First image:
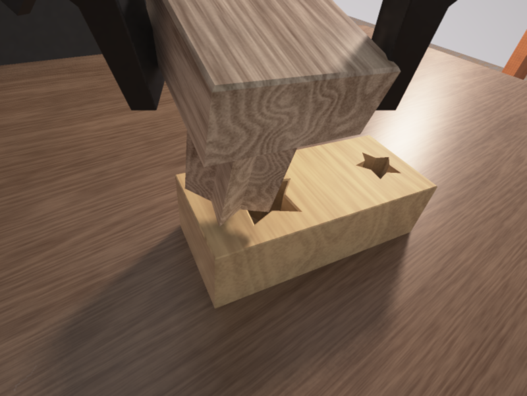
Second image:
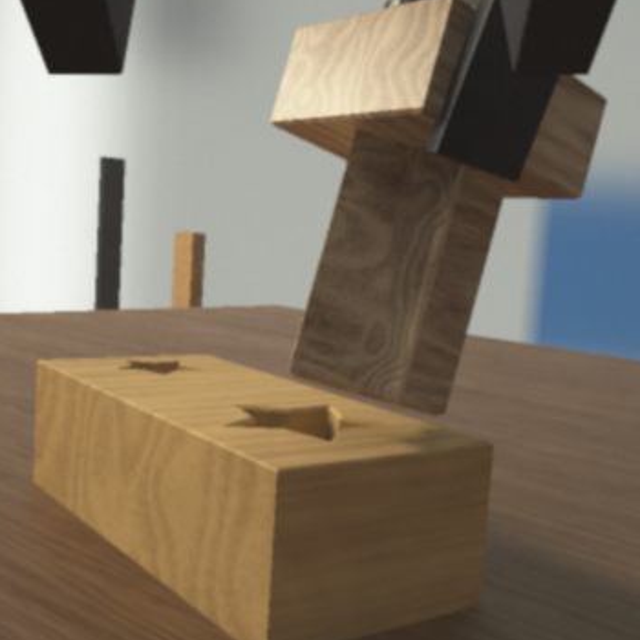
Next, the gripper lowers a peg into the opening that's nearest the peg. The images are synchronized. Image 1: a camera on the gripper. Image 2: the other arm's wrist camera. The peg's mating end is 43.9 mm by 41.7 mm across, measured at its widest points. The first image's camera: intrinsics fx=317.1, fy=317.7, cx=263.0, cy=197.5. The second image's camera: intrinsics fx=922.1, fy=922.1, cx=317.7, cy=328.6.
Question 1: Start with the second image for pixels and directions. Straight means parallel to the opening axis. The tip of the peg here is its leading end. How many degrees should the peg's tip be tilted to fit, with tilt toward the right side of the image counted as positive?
12°

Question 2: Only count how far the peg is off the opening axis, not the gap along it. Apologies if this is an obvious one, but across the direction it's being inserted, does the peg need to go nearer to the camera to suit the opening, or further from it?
further

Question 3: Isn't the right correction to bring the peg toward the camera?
No

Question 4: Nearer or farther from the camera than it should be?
nearer

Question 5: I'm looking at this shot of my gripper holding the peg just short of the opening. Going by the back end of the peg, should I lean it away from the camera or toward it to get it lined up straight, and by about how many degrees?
Toward the camera, 10°

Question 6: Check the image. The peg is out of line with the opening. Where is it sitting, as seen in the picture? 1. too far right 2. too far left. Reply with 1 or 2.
1

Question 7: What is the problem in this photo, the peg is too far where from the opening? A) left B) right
B
